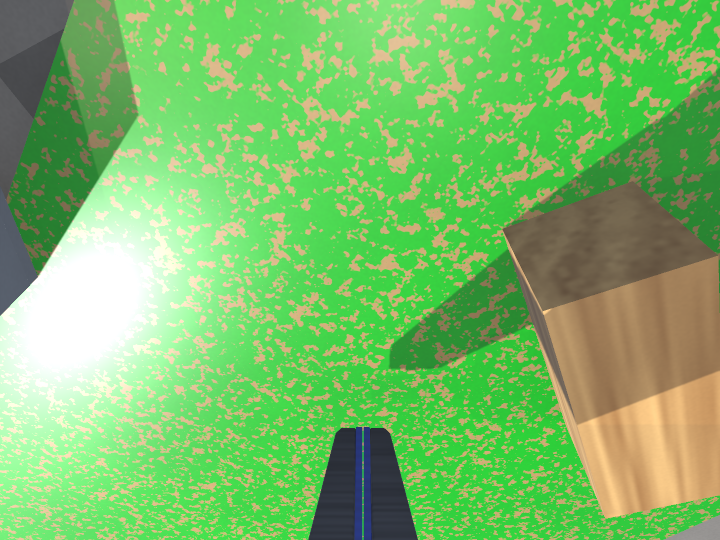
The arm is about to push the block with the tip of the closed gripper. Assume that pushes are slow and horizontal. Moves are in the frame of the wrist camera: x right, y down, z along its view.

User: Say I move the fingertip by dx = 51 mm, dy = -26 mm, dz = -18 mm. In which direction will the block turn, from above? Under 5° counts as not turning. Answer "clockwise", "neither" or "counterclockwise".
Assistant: clockwise
